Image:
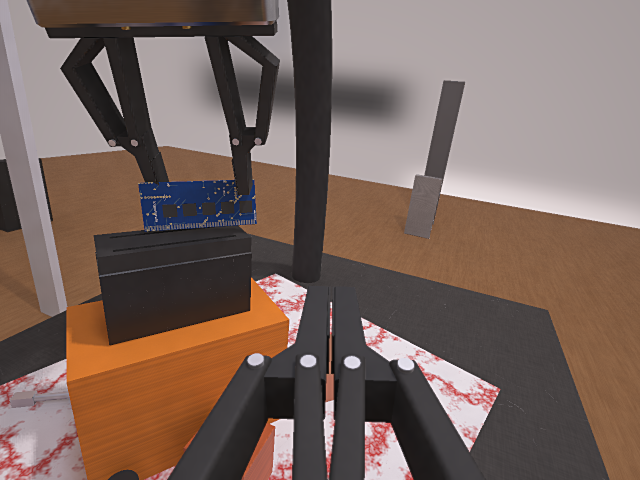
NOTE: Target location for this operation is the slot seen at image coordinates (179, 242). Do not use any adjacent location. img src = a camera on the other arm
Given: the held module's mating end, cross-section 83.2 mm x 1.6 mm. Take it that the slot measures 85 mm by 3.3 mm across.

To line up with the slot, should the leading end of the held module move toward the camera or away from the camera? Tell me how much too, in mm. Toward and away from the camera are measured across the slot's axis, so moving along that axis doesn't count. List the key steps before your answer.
Leading end at (203, 227), slot at (179, 242)
Gap along the axis ≈ 5.3 mm
Pushed straight in, it lands at (203, 233)
Its miss has a component of 8.0 px away from the camera
Scale that way ≈ 0.49 px/mm
Offset = 8.0 / 0.49 = 16.3 mm
So: Toward, 16.3 mm
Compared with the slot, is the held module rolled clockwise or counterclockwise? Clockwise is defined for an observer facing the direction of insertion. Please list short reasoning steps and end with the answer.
Across its leading end, its midline runs from (147, 231) to (254, 224)
Matched to the slot, that would run from (147, 234) to (250, 221)
So it's rolled about 17° clockwise
So: Clockwise
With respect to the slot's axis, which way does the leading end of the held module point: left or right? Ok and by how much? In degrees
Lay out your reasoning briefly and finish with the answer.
Leading end at (203, 227)
30 mm back along its center line: (199, 189)
If it were straight, that would be at (202, 190)
The difference has a component of 2.3 px left
At about 1.4 px/mm, that's 2.3 / 1.4 = 1.6 mm
Its rear end leans asin(1.6 / 30) = 3° that way, so its leading end points right
So: Right, 3 degrees
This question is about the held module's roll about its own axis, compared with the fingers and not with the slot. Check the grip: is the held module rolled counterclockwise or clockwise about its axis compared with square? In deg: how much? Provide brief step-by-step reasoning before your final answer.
Across its leading end, its midline runs from (147, 231) to (254, 224)
Square in the fingers, that would run from (152, 228) to (253, 227)
So it's rolled about 17° counterclockwise
So: Counterclockwise, 17 degrees
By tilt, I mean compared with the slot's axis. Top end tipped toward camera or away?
away
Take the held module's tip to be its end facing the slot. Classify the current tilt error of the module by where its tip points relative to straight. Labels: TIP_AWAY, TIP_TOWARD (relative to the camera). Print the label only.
TIP_TOWARD
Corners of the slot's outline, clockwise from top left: (113, 250), (234, 235), (236, 236), (113, 251)
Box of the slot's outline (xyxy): [113, 235, 236, 251]
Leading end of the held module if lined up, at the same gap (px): (179, 236)
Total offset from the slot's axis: 23.6 mm
